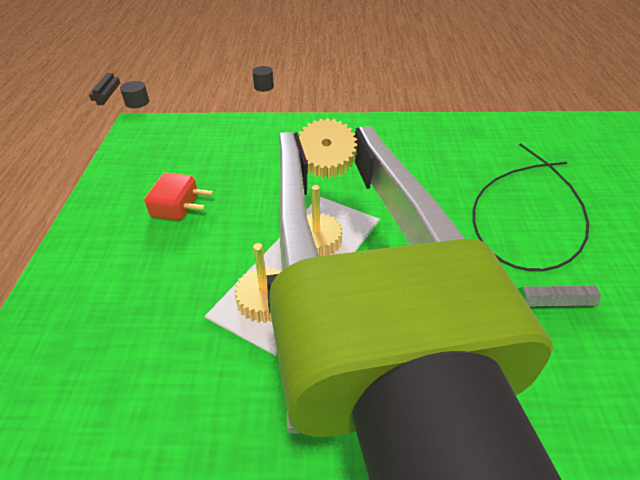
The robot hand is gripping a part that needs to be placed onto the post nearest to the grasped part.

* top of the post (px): (315, 187)
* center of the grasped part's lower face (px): (326, 153)
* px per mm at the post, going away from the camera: 0.9
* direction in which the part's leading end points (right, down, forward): [0.01, 0.43, 0.90]
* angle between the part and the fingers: 70 degrees
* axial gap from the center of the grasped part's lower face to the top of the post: 27 mm
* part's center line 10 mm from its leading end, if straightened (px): (326, 140)
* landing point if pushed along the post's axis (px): (326, 185)
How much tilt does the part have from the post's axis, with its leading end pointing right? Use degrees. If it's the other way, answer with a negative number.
0
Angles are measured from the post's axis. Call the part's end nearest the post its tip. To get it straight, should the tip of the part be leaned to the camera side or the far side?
Lean it 20° to the camera side.
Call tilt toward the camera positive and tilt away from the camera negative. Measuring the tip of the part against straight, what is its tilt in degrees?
-20°
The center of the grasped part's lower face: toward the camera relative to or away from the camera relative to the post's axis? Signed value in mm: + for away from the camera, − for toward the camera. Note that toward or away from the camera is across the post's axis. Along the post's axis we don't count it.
2
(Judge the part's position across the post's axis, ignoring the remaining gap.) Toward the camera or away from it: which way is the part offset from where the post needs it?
Away
